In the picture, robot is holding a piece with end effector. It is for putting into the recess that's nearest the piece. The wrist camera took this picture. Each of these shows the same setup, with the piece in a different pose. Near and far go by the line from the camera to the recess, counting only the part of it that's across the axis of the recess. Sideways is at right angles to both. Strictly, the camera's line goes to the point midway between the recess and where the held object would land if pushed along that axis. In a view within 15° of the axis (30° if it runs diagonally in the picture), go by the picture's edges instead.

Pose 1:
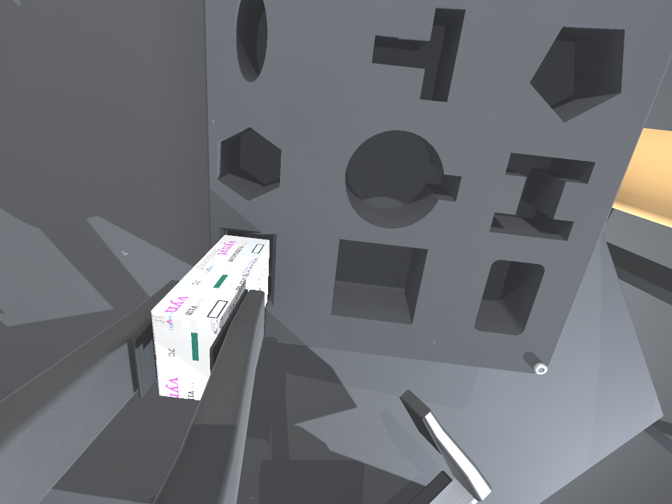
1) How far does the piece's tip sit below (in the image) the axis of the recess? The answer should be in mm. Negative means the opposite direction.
0
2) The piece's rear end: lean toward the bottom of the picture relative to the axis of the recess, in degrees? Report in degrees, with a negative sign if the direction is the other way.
0
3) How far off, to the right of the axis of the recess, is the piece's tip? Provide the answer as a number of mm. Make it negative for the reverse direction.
0
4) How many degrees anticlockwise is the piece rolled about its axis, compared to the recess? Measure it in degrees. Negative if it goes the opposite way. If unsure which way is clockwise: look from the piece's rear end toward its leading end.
0
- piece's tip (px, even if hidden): [247, 268]
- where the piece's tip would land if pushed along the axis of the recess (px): [247, 268]

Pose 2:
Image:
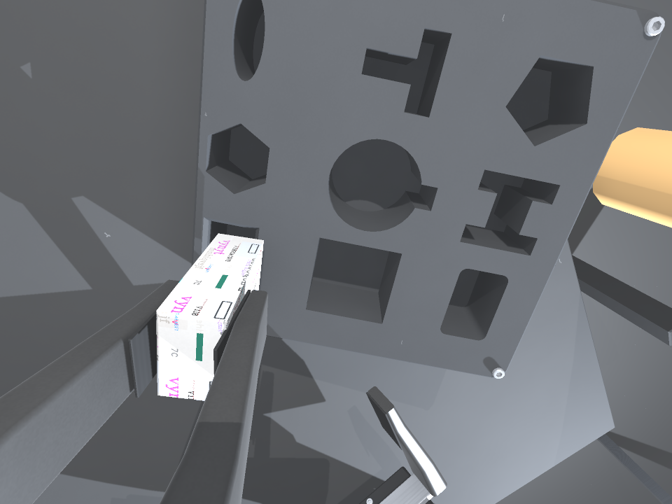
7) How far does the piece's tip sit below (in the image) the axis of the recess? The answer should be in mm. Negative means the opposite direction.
1
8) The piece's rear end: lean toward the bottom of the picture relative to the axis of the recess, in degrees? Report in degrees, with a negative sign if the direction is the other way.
0
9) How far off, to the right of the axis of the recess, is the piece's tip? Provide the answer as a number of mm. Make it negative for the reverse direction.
8
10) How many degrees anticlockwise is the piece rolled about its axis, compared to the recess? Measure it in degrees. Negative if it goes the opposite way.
1
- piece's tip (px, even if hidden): [239, 267]
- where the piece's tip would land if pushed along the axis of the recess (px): [243, 261]

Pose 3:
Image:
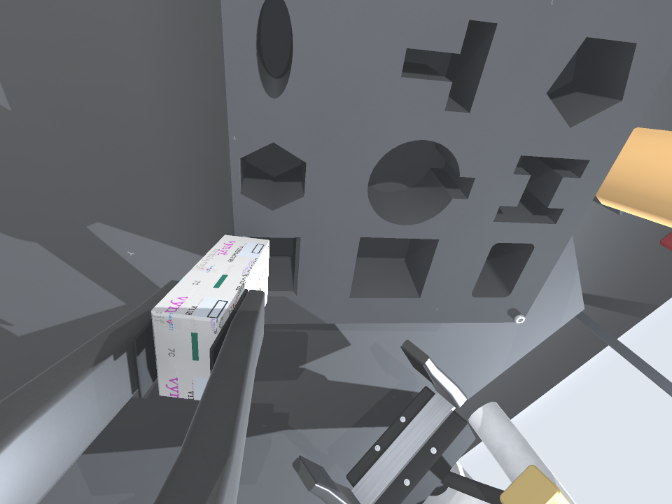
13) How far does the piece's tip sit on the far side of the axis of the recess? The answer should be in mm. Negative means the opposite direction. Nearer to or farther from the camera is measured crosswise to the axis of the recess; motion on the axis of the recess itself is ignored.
-3
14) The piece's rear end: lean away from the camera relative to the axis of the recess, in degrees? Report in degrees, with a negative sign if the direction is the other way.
-13
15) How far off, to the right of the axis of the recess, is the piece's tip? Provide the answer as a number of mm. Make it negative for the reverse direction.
-12
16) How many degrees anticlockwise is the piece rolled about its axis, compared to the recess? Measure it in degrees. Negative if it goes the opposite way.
0
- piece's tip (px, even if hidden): [247, 268]
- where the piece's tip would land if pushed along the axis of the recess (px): [248, 261]

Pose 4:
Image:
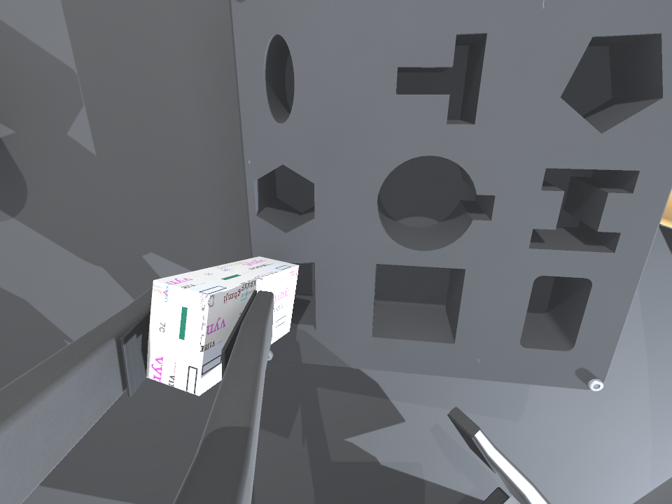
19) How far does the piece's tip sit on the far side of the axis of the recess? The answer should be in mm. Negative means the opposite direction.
-2
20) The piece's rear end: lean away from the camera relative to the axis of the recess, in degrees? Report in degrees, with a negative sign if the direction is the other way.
-9
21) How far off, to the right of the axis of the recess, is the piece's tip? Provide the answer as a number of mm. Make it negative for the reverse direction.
-7
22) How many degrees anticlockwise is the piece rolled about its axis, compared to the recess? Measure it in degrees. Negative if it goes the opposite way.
-6
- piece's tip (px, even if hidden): [275, 293]
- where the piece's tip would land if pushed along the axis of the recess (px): [279, 286]

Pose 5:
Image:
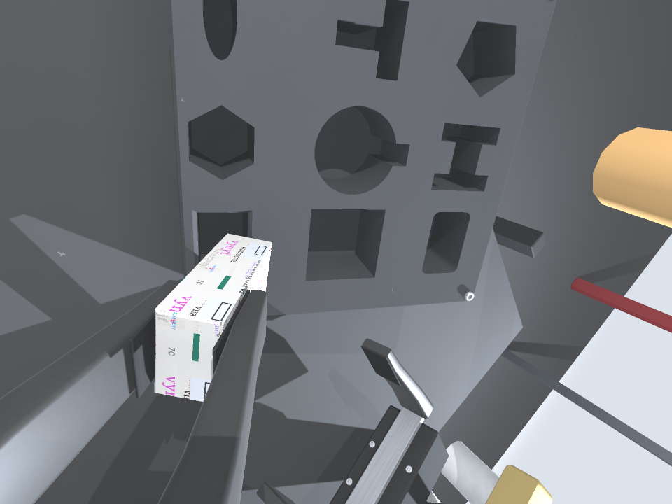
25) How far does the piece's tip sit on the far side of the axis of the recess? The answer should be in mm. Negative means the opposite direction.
9
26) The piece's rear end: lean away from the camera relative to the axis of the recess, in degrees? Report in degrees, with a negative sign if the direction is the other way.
-3
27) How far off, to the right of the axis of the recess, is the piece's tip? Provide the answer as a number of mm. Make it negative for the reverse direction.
10
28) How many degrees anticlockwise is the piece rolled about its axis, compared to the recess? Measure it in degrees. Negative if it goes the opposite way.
-5
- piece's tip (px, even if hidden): [246, 268]
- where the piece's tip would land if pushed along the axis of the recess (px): [245, 260]

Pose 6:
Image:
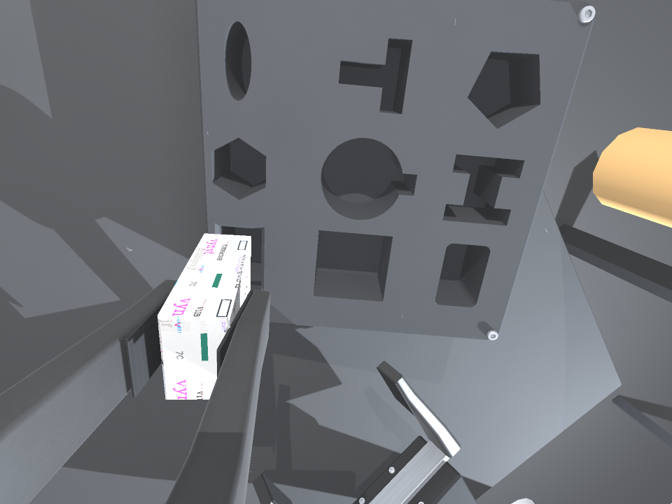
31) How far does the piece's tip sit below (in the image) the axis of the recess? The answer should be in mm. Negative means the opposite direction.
-9
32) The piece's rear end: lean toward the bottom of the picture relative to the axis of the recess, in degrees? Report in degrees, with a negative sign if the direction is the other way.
1
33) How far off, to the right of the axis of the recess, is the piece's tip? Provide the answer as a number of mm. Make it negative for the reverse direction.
3
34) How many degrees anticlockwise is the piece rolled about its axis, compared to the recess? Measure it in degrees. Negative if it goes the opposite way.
-1
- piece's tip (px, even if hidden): [228, 265]
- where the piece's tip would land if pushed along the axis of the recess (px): [243, 243]

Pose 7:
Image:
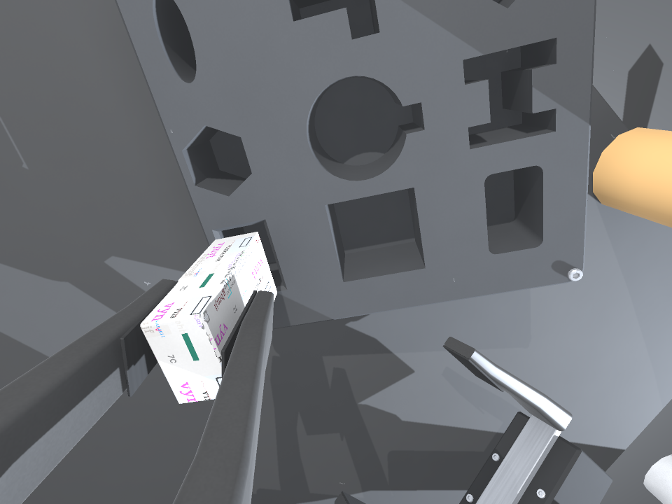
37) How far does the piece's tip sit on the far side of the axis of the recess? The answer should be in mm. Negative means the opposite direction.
0
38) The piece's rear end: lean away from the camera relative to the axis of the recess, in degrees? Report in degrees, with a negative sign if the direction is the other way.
0
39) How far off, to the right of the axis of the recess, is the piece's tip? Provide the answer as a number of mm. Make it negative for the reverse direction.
0
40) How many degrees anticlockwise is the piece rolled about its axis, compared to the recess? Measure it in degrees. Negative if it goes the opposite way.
0
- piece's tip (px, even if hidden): [247, 266]
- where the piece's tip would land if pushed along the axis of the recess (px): [250, 260]

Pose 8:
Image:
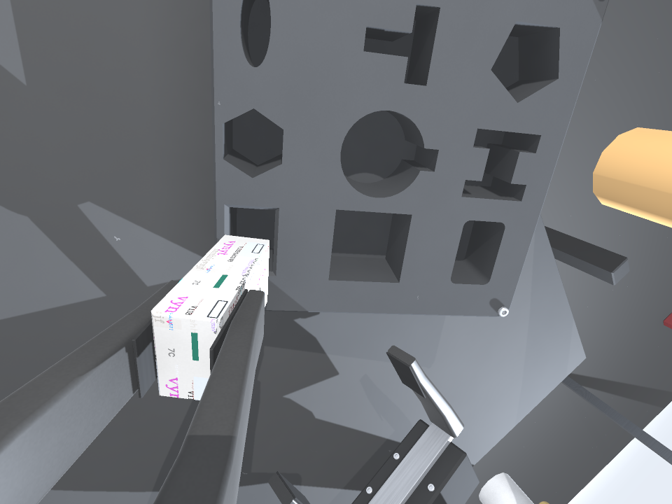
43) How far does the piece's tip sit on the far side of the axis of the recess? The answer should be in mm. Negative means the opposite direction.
7
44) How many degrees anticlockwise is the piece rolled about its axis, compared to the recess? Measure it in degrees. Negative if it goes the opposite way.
0
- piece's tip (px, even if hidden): [247, 268]
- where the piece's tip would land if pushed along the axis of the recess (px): [250, 253]
